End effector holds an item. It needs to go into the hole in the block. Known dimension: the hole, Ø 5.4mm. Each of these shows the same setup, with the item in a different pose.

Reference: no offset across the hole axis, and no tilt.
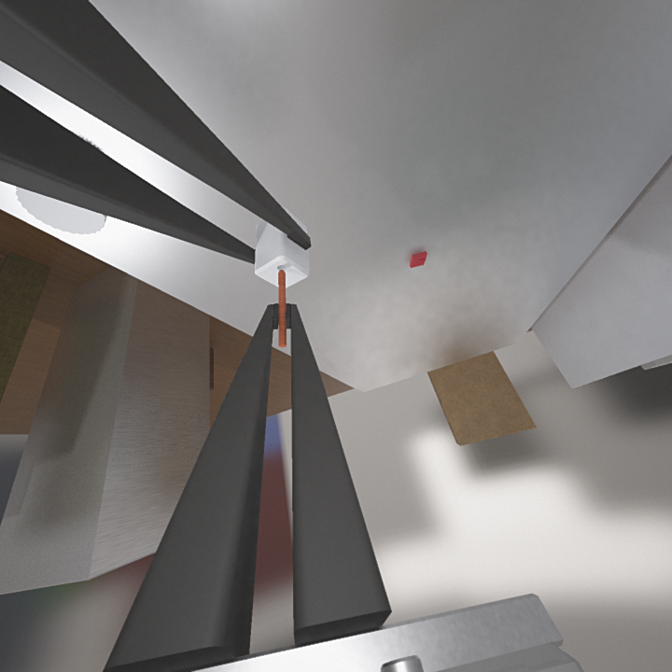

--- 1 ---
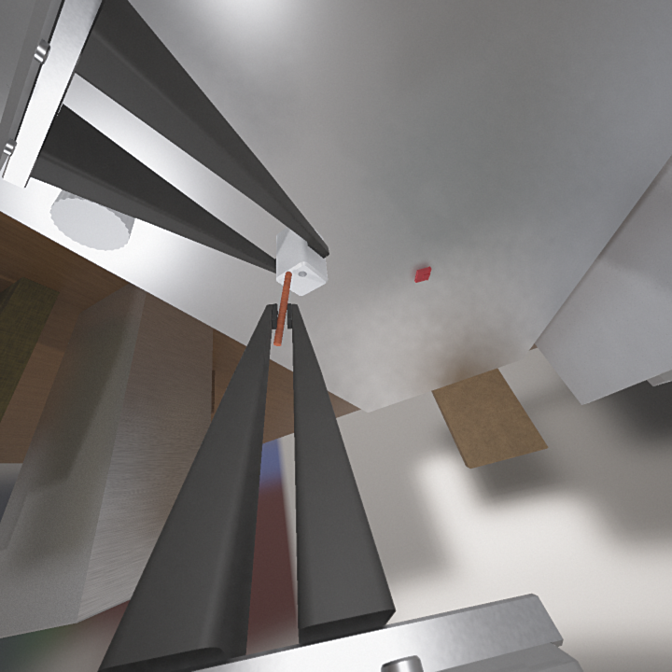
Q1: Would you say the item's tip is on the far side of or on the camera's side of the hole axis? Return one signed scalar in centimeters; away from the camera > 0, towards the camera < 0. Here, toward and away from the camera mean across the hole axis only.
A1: -0.4
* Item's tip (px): (289, 271)
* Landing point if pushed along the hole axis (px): (288, 269)
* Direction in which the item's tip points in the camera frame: [0.05, -0.89, 0.45]

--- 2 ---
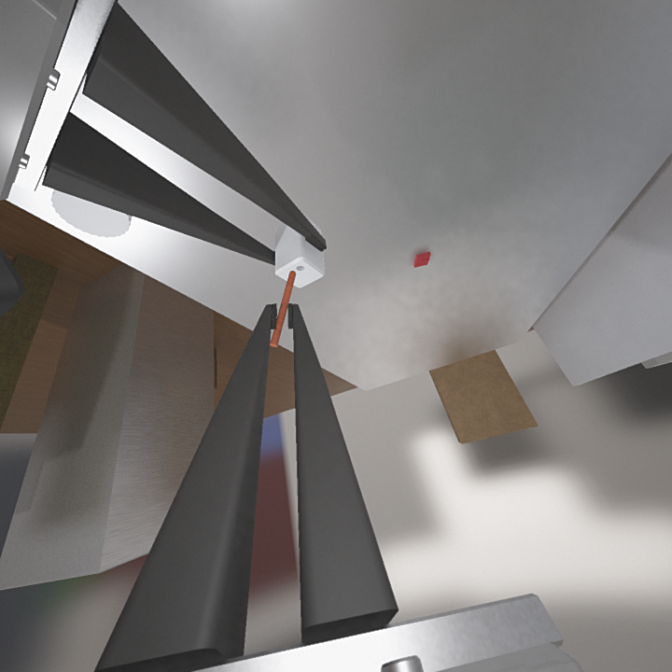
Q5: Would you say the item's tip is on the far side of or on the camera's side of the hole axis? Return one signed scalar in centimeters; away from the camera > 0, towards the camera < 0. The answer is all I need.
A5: -1.0
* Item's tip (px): (293, 271)
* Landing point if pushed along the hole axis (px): (292, 258)
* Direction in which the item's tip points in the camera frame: [0.15, -0.90, 0.40]

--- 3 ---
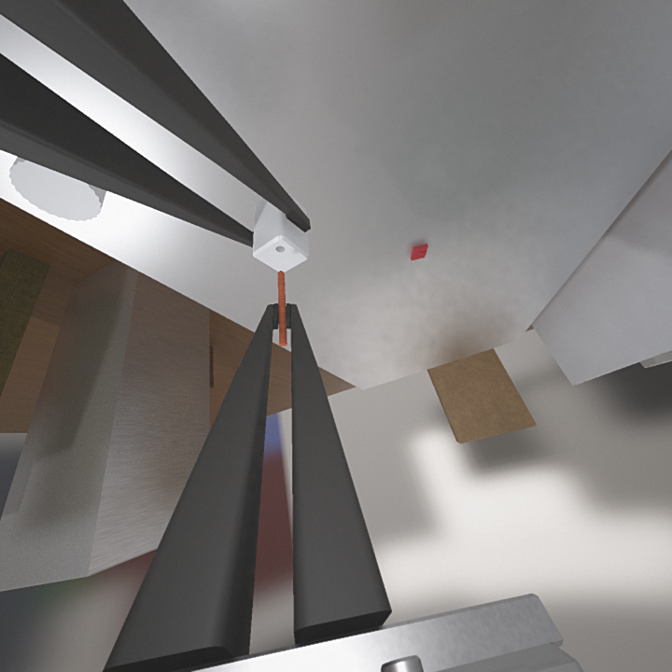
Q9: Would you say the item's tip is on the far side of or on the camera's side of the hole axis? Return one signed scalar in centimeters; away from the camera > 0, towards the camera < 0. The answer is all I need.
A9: 0.8
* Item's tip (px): (281, 271)
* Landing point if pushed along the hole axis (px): (280, 258)
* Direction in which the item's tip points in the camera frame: [-0.11, -0.90, 0.43]

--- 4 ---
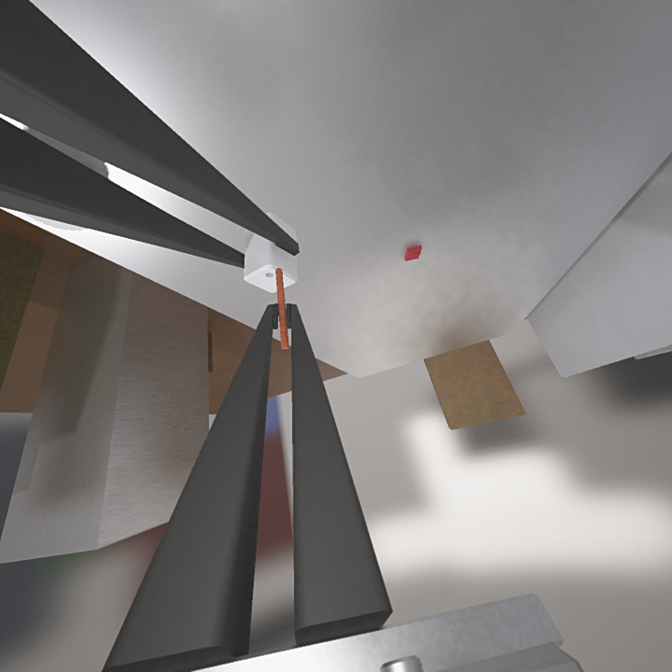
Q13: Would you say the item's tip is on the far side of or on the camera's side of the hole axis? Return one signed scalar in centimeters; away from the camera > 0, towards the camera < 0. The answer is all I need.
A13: -1.0
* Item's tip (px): (278, 268)
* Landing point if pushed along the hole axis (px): (278, 266)
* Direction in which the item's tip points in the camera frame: [-0.13, -0.95, 0.27]

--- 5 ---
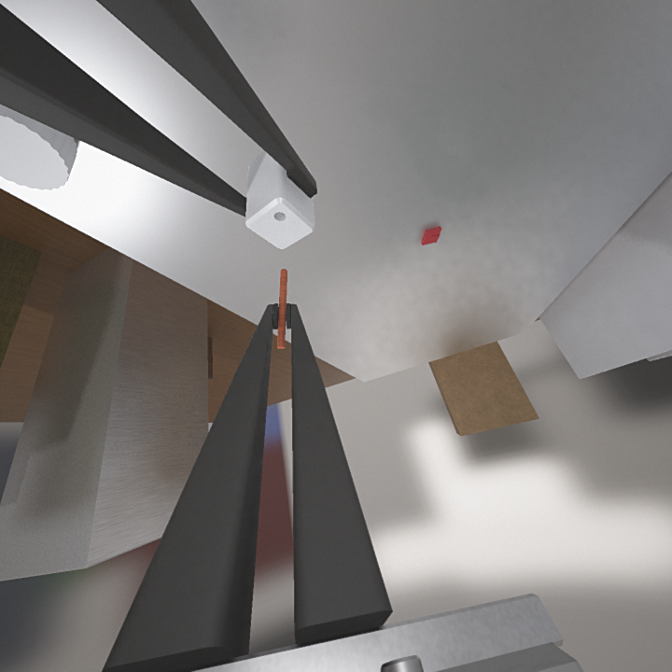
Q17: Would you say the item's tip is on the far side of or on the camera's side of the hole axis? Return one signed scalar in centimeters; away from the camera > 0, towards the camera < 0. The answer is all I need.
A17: 3.4
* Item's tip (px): (284, 269)
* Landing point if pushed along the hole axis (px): (284, 262)
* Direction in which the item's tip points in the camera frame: [-0.03, -0.95, 0.32]

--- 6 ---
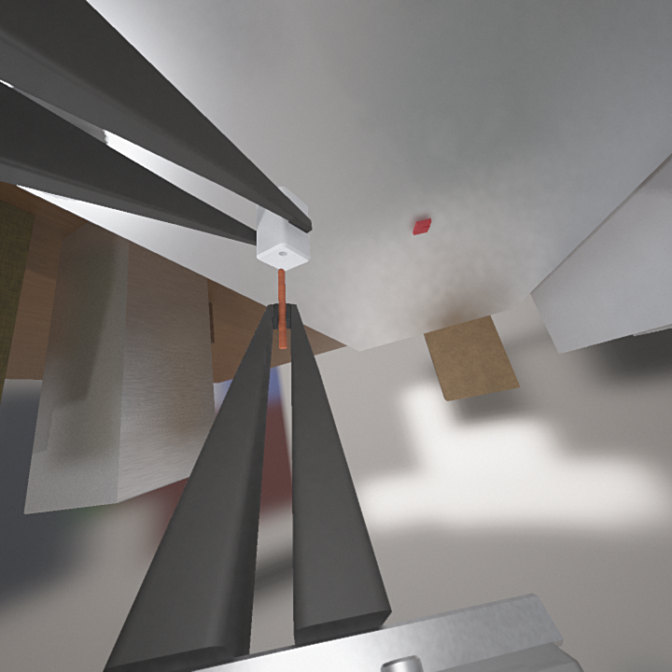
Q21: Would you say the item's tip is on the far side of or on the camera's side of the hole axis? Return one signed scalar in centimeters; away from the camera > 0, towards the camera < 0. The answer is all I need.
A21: -0.3
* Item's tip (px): (281, 268)
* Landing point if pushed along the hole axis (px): (281, 251)
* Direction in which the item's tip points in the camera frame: [-0.08, -0.95, 0.30]

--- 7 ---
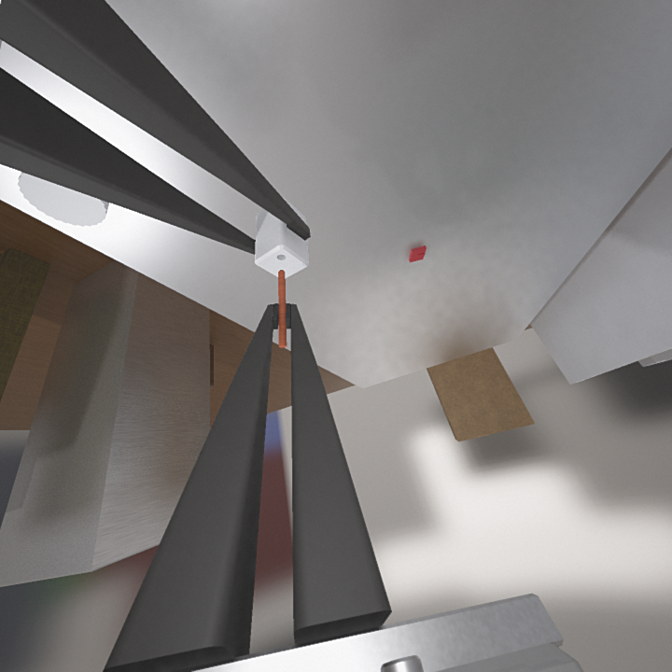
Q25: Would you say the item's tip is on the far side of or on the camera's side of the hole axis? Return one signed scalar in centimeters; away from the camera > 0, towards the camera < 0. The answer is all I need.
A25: 0.0
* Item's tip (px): (281, 270)
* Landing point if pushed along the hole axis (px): (281, 257)
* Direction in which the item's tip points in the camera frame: [-0.09, -0.92, 0.38]
